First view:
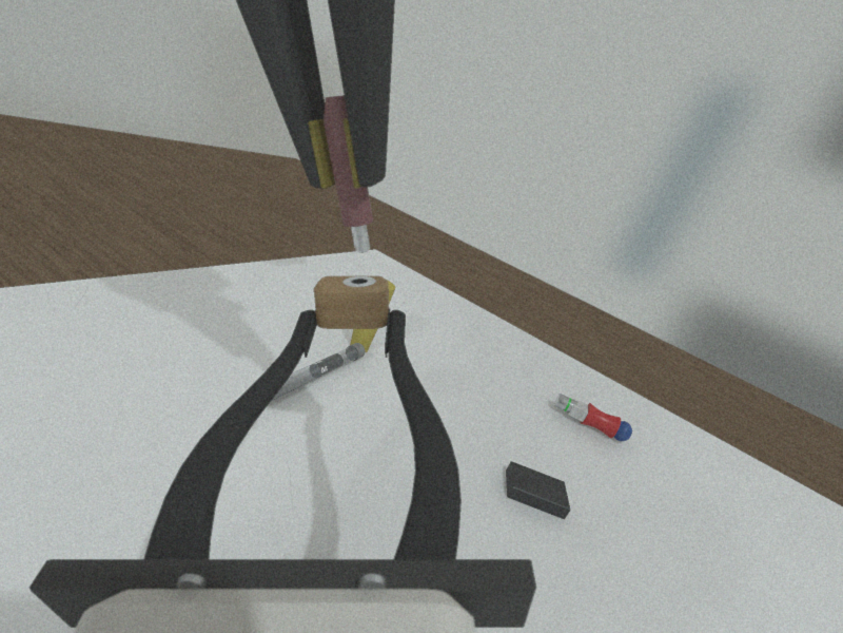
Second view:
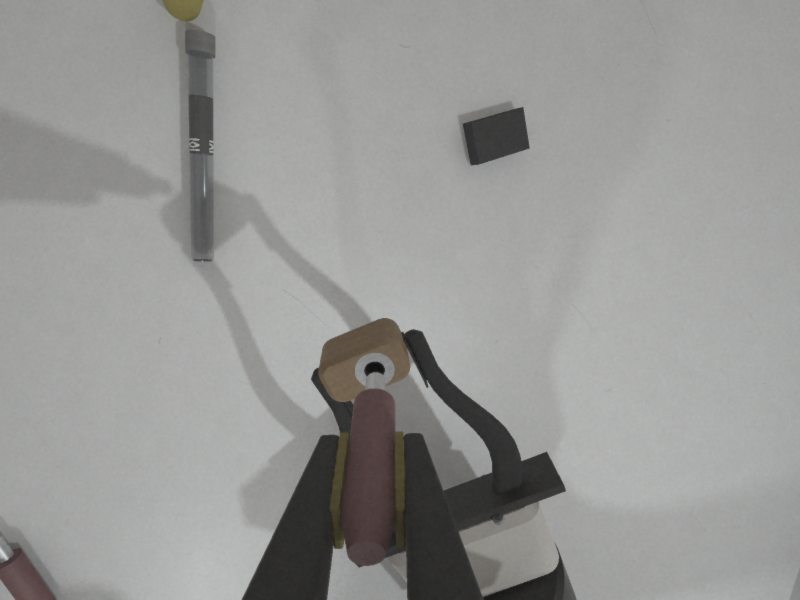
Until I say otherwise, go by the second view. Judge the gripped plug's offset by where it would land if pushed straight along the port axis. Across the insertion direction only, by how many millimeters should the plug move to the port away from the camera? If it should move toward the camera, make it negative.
+3.5 mm
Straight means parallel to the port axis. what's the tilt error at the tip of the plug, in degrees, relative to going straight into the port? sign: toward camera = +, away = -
+7°
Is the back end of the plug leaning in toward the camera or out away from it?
away
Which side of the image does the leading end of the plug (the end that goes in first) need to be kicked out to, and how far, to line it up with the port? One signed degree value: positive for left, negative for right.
4°
